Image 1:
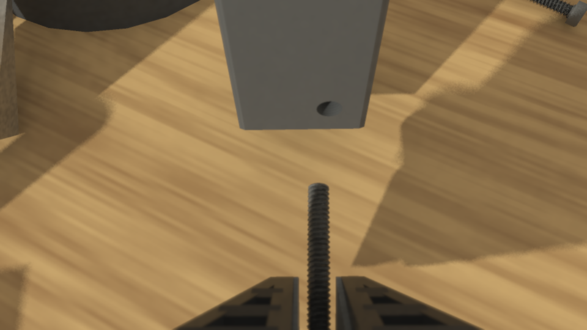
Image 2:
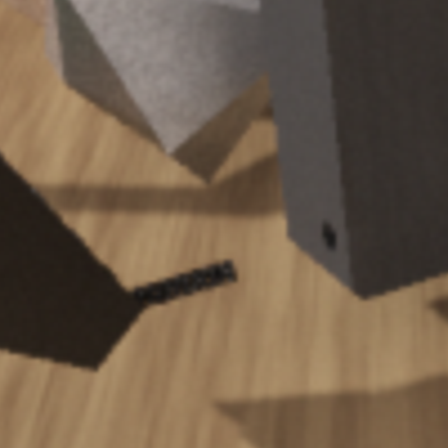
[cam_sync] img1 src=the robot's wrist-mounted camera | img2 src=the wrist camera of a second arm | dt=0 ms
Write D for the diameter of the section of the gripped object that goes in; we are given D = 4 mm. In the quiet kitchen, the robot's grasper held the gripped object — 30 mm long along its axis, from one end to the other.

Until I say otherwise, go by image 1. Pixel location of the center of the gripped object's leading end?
[318, 187]
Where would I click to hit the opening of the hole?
[329, 108]
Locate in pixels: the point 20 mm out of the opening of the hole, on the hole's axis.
[334, 202]
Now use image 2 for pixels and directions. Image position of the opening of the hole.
[329, 236]
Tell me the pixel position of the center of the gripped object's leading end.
[232, 270]
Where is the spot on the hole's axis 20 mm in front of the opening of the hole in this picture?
[214, 272]
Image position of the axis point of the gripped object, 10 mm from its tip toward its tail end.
[173, 288]
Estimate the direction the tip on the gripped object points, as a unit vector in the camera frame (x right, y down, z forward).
[0.89, -0.31, 0.33]
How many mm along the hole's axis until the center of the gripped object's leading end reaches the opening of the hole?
16 mm
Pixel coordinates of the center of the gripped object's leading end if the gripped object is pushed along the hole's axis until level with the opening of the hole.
[323, 242]
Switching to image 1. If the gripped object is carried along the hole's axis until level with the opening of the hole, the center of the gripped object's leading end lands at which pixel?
[316, 115]
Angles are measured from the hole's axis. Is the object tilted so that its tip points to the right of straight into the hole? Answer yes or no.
yes
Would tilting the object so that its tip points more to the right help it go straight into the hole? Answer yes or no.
no
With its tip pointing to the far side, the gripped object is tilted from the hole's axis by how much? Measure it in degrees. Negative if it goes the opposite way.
0
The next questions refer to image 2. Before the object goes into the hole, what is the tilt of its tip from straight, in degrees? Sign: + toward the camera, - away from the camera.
+2°
